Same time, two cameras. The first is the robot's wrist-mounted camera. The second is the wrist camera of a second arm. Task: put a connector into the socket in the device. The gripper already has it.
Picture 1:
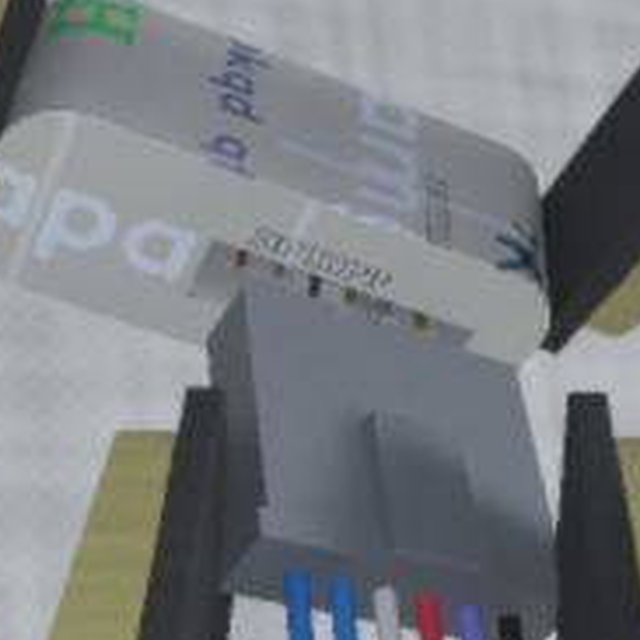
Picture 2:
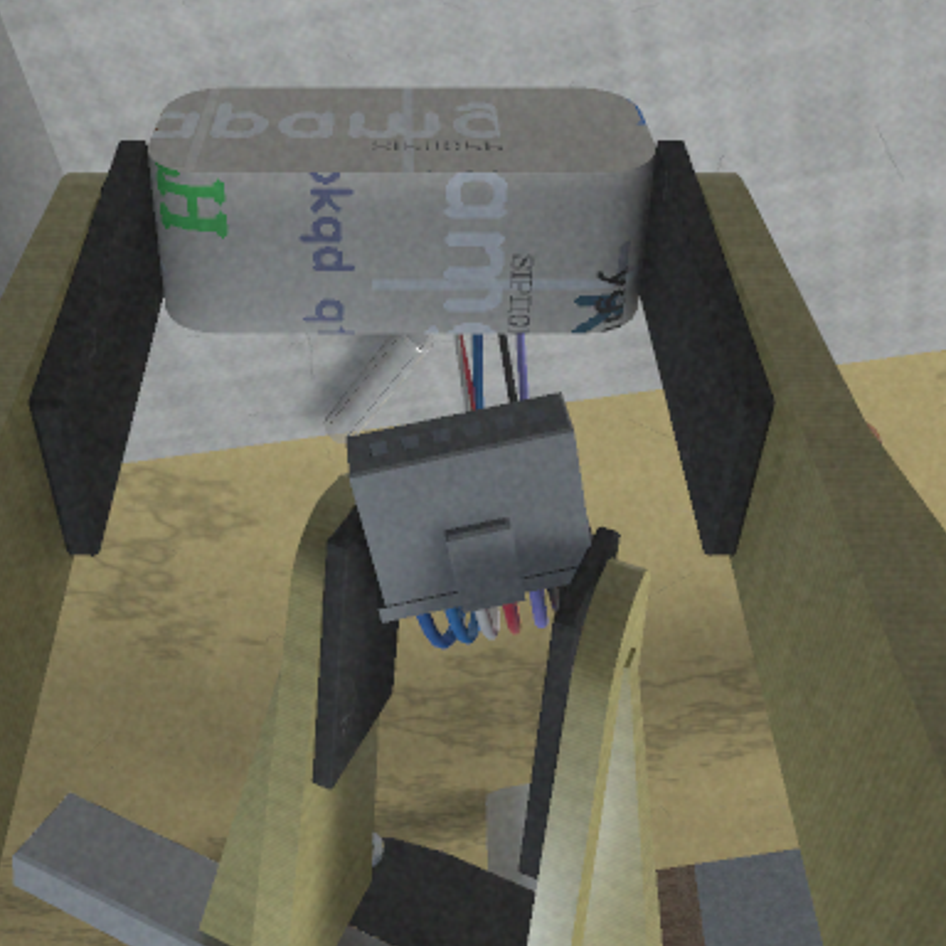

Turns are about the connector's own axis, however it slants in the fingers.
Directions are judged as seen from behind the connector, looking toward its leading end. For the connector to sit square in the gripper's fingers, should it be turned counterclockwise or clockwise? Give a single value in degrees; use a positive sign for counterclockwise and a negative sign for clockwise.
30
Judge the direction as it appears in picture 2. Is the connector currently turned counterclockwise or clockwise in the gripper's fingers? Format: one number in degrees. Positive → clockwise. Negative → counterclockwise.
-30
